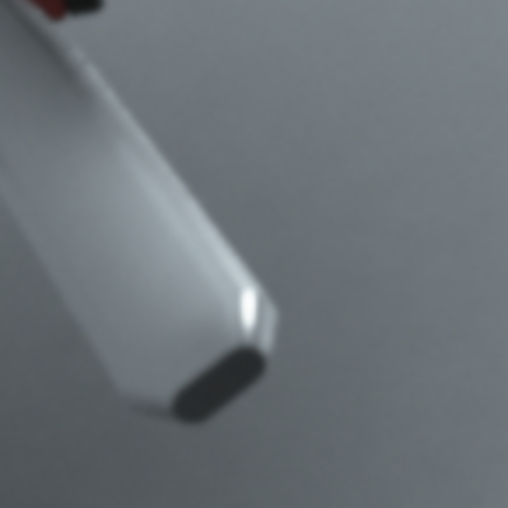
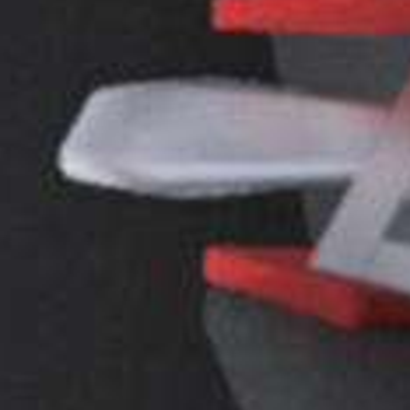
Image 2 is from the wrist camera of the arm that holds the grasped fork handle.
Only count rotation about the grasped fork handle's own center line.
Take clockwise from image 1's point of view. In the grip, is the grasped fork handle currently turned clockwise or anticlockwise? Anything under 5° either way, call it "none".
Anticlockwise
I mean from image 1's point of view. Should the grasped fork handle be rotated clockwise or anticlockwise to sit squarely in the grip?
Clockwise
